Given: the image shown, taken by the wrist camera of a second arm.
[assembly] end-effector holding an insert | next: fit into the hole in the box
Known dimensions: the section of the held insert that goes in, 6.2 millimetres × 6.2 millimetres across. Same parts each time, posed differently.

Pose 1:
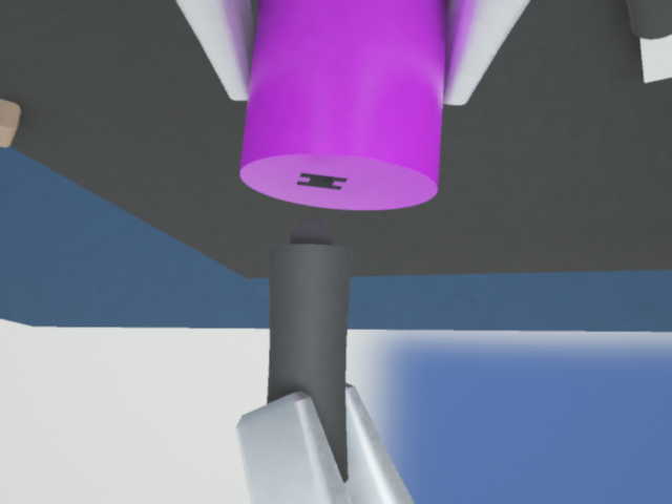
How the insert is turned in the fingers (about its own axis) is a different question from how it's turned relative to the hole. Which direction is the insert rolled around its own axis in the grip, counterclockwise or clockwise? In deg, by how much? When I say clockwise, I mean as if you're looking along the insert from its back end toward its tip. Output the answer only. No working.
Clockwise, 24°
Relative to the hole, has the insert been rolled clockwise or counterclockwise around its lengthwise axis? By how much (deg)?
Counterclockwise, 6°
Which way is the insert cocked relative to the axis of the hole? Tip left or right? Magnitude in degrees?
Left, 3°

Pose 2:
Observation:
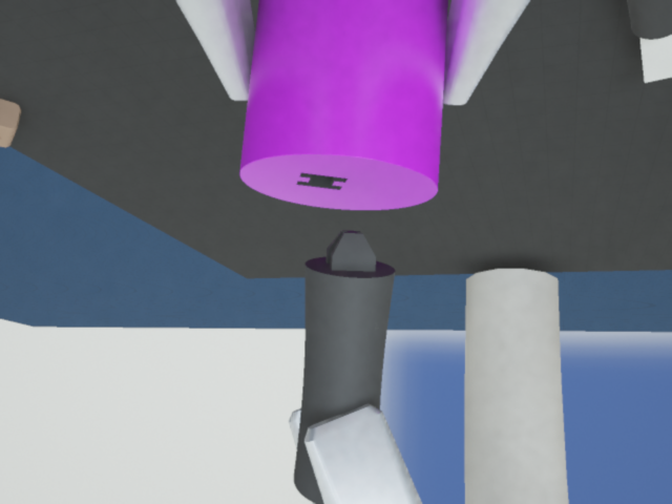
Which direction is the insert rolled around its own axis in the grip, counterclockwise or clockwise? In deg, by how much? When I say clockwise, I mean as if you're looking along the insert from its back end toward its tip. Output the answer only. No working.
Counterclockwise, 1°
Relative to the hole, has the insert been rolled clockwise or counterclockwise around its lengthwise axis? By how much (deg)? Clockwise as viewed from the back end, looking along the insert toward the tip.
0°
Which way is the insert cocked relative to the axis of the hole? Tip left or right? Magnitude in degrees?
Left, 1°

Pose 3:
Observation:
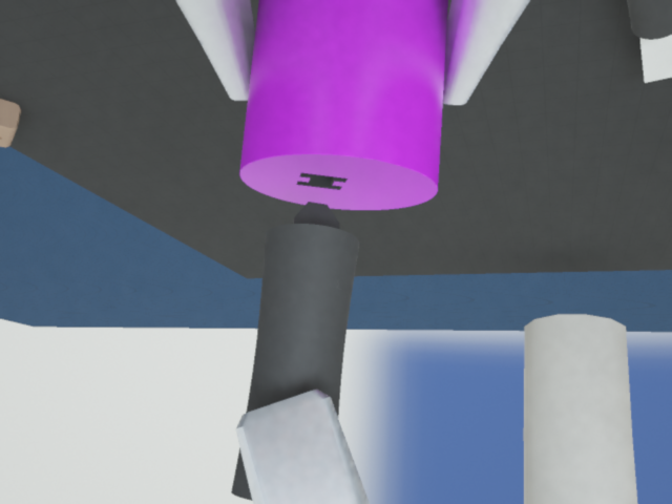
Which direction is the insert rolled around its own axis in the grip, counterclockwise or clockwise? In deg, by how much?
Clockwise, 8°
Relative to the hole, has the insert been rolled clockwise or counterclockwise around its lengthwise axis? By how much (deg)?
Clockwise, 1°
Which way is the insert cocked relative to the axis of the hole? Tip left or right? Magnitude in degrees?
Right, 1°

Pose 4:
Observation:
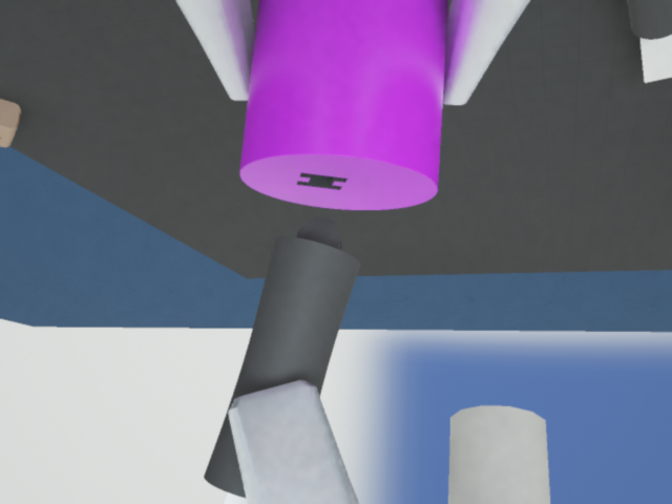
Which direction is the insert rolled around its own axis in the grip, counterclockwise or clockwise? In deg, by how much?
Counterclockwise, 10°
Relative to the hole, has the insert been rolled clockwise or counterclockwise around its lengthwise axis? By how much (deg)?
Counterclockwise, 12°
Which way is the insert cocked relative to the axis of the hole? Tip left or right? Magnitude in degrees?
Right, 11°

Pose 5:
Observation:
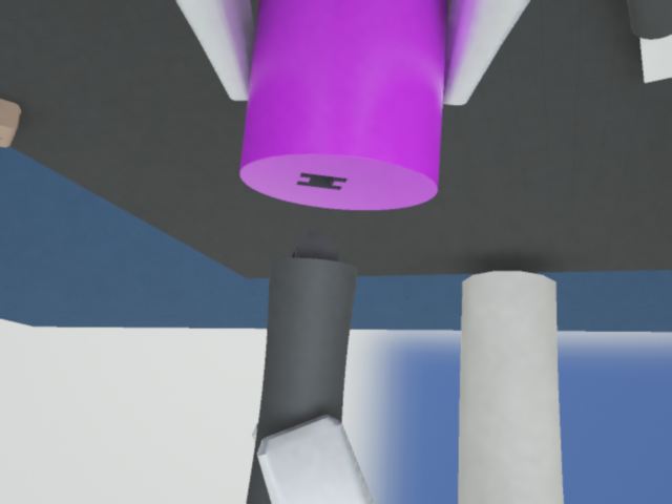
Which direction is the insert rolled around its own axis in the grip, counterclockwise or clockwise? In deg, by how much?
0°
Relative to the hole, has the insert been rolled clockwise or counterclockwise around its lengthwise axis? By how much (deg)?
0°
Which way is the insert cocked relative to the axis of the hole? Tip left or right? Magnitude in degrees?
0°

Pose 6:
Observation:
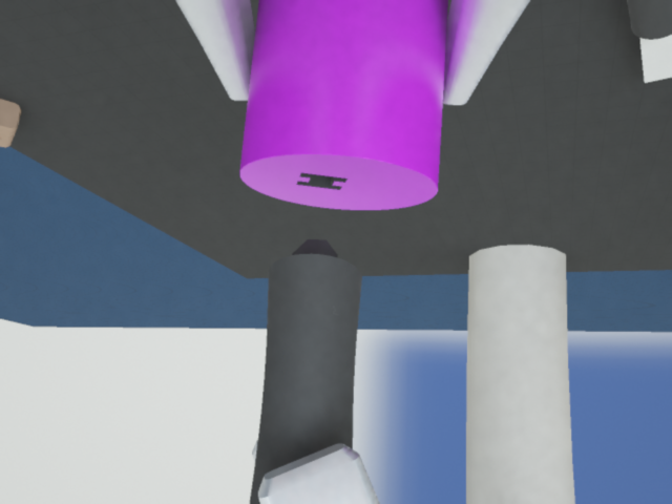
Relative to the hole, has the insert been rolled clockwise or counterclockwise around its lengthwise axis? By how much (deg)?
Counterclockwise, 12°
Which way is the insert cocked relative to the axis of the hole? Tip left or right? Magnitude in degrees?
Left, 1°

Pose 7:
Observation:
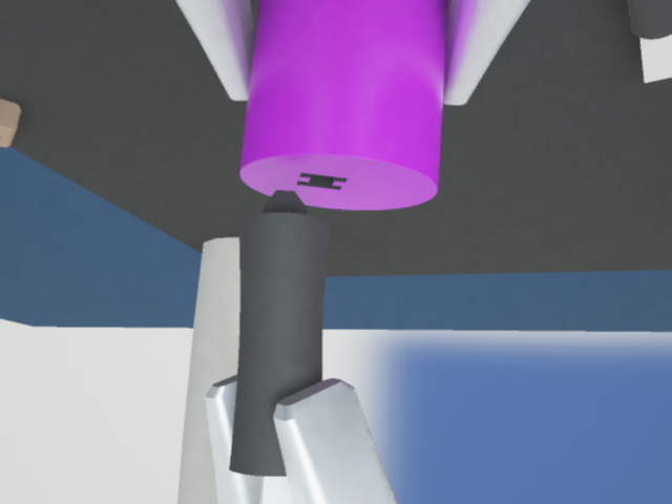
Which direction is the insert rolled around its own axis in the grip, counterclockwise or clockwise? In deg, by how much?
Counterclockwise, 31°
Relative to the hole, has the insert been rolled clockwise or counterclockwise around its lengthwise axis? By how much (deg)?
Counterclockwise, 2°
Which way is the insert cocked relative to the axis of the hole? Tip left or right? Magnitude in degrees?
Left, 4°
